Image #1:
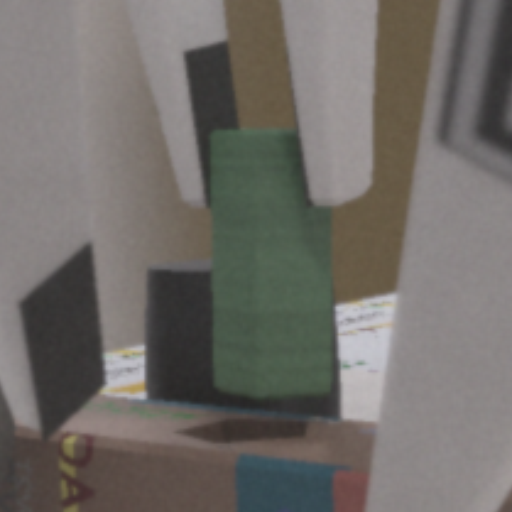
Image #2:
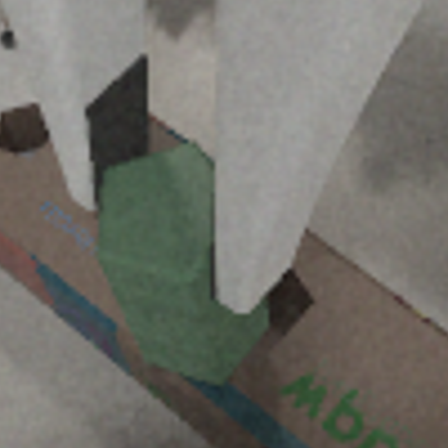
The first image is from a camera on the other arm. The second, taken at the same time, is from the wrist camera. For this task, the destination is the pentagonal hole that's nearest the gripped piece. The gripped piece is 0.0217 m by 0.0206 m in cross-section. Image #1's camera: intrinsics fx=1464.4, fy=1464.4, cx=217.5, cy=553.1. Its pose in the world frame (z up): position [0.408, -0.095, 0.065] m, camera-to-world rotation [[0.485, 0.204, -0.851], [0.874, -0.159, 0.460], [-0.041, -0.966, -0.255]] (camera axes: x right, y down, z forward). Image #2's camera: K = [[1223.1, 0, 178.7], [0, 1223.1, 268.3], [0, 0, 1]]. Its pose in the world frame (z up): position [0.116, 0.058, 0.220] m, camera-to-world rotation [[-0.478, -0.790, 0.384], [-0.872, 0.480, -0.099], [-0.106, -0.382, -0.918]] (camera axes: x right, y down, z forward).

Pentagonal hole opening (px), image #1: (246, 430)
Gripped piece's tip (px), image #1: (278, 390)
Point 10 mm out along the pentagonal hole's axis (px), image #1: (243, 372)
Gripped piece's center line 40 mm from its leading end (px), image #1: (277, 157)
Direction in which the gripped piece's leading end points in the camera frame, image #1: [0.02, 0.96, 0.28]
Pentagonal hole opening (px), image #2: (240, 297)
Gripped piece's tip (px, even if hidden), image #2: (202, 327)
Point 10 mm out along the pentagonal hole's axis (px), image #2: (236, 275)
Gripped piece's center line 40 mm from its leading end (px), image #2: (170, 223)
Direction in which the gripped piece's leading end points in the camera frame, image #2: [0.13, 0.40, 0.91]
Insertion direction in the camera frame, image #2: [0.11, 0.38, 0.92]
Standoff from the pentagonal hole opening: 5.7 mm
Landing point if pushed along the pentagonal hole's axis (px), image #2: (205, 338)
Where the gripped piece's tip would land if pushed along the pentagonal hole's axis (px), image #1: (279, 421)
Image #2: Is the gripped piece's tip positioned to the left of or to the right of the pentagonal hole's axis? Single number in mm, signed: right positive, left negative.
-7.3
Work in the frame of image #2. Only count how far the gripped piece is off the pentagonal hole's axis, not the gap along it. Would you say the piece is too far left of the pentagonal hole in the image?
Yes
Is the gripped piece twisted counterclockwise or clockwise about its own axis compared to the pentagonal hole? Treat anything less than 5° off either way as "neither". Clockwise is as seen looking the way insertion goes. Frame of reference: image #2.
neither
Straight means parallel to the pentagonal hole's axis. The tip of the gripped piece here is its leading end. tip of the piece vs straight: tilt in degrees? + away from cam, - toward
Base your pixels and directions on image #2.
-2°
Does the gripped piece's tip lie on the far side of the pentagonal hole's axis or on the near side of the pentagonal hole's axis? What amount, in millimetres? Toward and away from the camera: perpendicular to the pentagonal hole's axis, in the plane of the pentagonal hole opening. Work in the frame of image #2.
Near side, 6.1 mm
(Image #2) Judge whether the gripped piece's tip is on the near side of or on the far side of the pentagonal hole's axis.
Near side
